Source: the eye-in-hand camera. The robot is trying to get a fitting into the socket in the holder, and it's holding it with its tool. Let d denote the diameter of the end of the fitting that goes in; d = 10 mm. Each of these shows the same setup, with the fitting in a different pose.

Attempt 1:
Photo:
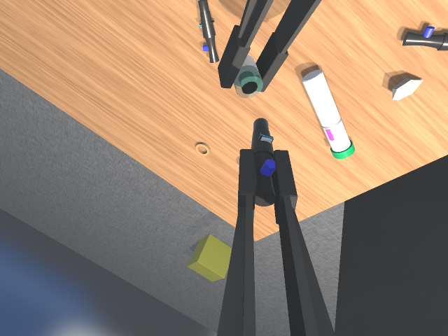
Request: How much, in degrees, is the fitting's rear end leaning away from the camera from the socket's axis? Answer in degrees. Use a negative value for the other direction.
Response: -18
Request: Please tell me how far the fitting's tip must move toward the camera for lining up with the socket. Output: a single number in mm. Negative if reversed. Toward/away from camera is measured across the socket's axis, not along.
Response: 5
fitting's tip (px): [260, 123]
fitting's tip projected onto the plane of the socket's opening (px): [249, 93]

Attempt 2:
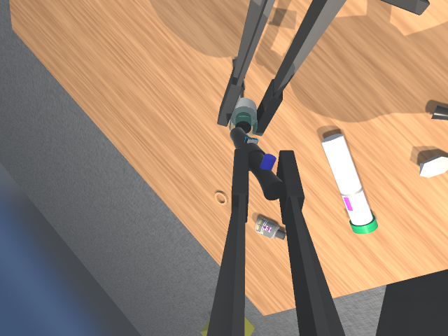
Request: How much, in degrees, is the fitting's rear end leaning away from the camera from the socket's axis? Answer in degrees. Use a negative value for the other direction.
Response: -11
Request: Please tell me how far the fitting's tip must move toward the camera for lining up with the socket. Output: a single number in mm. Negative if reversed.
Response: -1
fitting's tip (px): [236, 133]
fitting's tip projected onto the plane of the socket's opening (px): [236, 126]

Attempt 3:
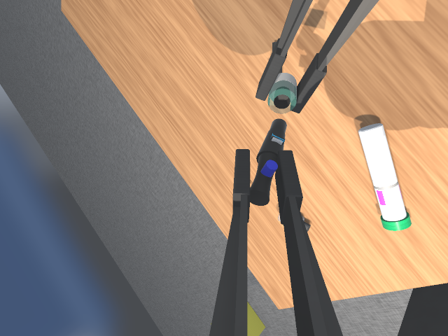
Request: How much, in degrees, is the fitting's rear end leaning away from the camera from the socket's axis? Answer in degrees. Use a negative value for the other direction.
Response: 0
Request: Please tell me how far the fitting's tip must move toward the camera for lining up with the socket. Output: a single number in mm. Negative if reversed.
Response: 5
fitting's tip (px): [279, 124]
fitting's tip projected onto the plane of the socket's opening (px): [280, 108]

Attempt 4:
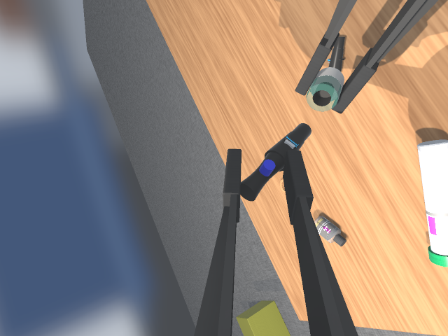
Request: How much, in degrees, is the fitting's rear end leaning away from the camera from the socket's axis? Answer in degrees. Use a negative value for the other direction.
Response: 2
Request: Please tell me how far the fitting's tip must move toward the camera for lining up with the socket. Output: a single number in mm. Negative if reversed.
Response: 14
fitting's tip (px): [304, 129]
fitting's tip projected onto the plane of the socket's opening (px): [311, 114]

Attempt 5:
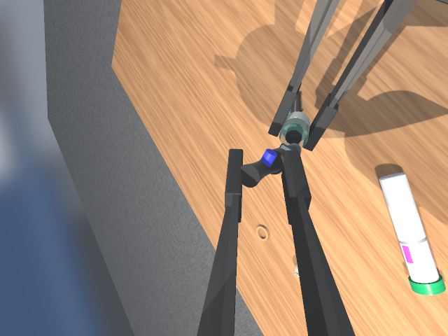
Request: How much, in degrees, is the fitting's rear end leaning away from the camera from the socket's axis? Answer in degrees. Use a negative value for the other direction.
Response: -14
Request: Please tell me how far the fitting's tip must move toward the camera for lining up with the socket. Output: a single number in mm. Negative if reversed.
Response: 5
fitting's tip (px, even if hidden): [294, 150]
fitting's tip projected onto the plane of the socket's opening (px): [295, 144]
